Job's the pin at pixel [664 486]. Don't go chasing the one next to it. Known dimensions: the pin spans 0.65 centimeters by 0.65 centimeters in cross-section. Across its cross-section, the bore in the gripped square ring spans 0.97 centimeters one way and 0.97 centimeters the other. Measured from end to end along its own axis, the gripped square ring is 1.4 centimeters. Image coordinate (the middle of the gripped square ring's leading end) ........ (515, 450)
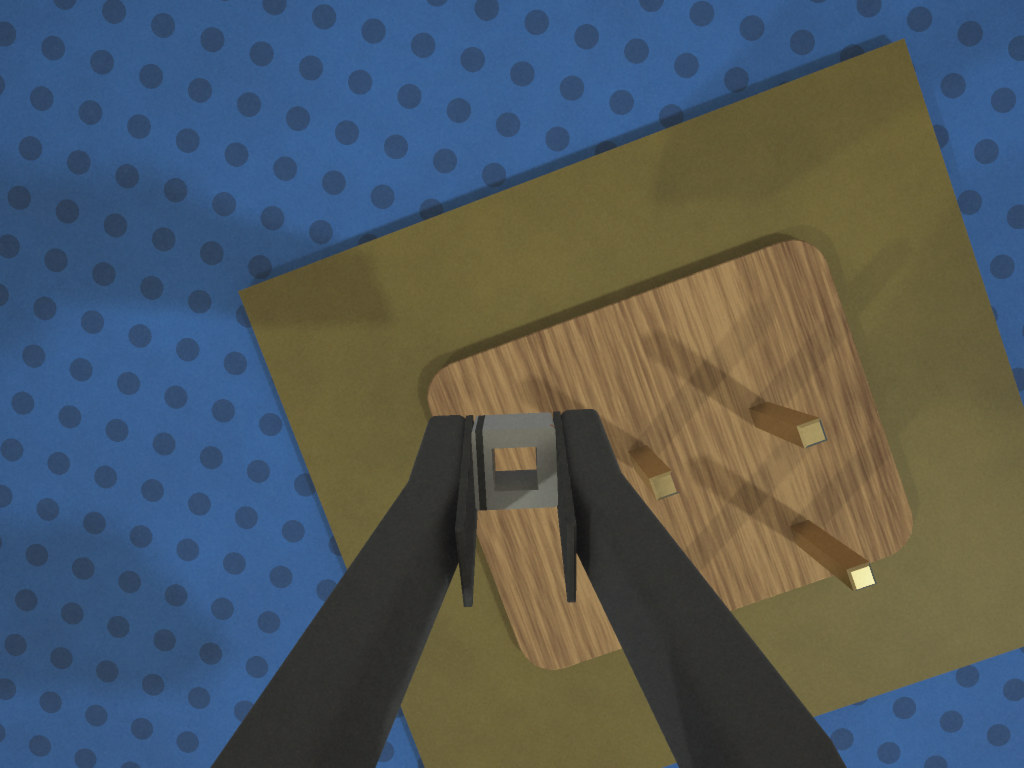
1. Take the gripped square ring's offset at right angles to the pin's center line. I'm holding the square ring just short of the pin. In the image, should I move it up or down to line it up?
down
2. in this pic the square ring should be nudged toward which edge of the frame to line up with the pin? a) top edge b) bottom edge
b
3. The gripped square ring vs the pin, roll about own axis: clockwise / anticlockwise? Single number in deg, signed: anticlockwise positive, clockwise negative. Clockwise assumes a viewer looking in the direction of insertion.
-18
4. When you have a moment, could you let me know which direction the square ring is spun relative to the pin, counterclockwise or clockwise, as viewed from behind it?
Clockwise
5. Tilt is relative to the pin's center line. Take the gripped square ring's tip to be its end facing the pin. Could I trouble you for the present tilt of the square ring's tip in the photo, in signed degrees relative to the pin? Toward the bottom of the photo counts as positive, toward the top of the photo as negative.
-6°
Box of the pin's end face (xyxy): [652, 474, 676, 498]
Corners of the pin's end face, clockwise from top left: (652, 480), (670, 474), (676, 491), (659, 498)
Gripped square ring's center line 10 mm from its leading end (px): (515, 463)
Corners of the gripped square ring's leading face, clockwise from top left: (474, 415), (551, 411), (554, 485), (479, 488)
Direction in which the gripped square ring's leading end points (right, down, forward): [-0.01, -0.18, 0.98]
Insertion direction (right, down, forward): [0.02, -0.07, 1.00]
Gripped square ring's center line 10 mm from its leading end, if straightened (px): (513, 458)
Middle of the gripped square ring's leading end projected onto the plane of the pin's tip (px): (517, 436)
